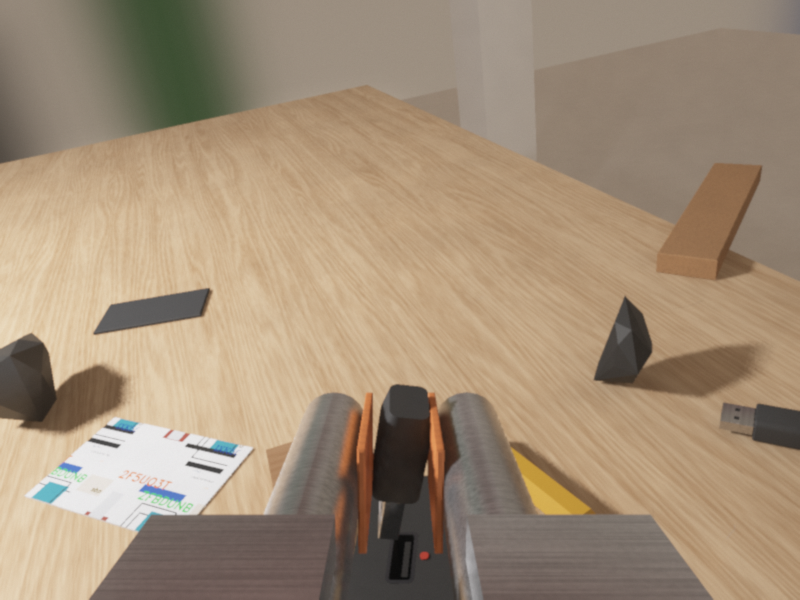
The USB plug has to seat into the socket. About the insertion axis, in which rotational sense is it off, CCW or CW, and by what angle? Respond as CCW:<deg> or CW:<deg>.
CCW:7
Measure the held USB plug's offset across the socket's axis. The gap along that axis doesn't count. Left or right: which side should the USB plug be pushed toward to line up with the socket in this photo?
right
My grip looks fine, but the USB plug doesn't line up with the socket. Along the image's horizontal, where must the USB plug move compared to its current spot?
To the right of it.
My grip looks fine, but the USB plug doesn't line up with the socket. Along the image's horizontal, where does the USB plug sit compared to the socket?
To the left of it.
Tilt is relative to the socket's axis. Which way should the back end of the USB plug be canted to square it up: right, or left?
It should be canted left.
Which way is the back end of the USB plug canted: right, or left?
It's canted right.
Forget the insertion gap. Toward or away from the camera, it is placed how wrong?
Too far away from the camera
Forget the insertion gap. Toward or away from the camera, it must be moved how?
Toward the camera
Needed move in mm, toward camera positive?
3 mm
